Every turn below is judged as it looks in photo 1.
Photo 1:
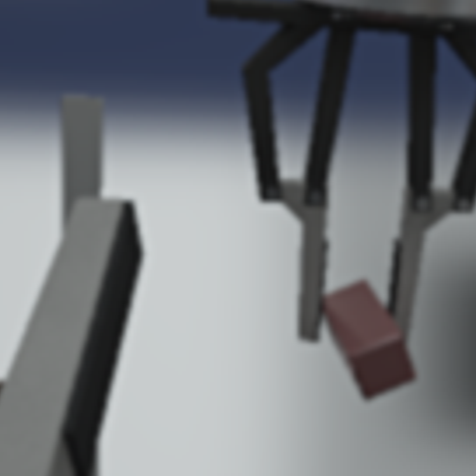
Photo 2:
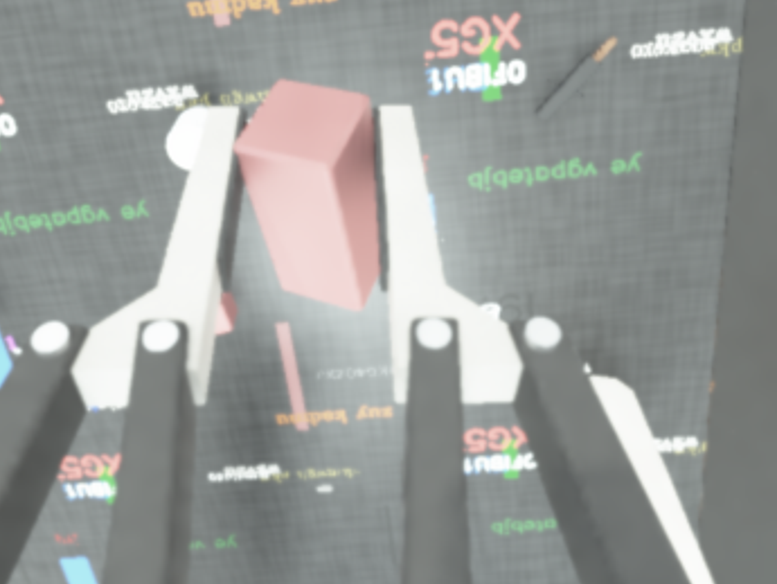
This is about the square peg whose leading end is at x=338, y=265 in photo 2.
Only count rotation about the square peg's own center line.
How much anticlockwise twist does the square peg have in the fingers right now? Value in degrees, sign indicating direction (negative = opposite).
23
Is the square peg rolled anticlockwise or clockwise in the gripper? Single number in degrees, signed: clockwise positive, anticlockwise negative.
-23
